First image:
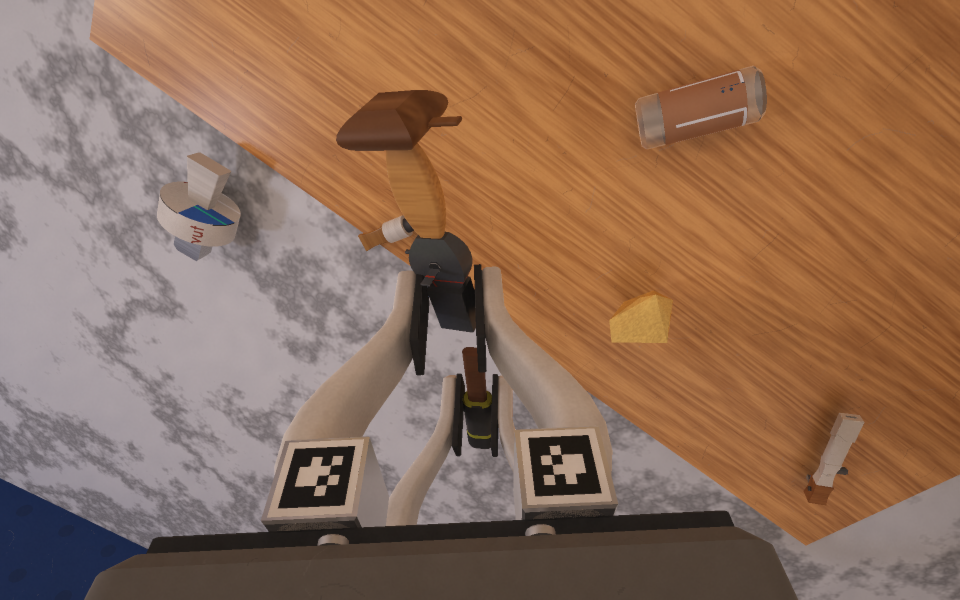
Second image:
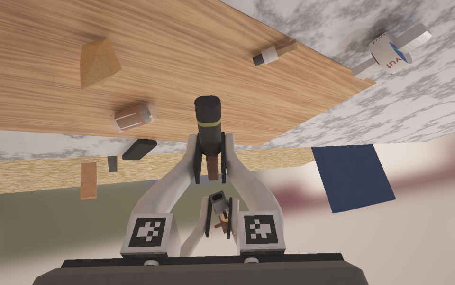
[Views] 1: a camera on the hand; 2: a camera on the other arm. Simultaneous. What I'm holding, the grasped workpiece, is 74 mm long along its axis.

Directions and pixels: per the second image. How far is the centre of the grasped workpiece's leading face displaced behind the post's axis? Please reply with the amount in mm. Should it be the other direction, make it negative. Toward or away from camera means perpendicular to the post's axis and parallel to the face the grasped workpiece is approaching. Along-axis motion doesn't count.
-4.2
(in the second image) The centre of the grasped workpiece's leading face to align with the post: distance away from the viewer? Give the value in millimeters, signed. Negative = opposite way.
4.2
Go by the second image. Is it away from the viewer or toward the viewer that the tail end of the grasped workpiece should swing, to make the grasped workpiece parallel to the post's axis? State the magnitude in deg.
toward, 4°
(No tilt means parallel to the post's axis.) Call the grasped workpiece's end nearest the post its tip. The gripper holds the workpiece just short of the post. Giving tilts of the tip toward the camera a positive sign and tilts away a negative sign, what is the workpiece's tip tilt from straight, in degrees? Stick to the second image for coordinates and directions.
+4°
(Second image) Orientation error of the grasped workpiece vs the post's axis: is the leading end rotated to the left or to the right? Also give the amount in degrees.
left, 10°
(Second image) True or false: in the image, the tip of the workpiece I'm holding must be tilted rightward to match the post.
True
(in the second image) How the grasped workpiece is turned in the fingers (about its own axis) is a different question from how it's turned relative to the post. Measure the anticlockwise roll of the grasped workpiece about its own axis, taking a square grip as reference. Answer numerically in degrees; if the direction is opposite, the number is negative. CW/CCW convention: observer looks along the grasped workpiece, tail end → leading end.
-23
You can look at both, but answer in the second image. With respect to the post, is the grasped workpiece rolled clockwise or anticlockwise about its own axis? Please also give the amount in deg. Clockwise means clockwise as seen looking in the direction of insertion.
clockwise, 14°
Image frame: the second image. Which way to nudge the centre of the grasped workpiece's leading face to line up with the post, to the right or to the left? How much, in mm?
left, 1.8 mm
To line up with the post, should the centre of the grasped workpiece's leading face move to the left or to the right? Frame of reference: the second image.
left
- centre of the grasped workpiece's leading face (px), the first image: (461, 322)
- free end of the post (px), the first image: (472, 351)
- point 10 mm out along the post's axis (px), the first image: (471, 335)
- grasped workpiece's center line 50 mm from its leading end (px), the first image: (417, 191)
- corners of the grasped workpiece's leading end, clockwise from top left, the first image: (450, 311), (482, 315), (473, 333), (440, 328)
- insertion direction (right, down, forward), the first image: [0.05, 0.66, 0.75]
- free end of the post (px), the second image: (213, 178)
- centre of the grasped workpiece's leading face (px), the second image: (217, 197)
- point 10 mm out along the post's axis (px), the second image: (214, 184)
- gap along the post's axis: 22.7 mm
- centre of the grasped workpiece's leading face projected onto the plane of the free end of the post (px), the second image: (216, 182)
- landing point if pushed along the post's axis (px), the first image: (466, 360)
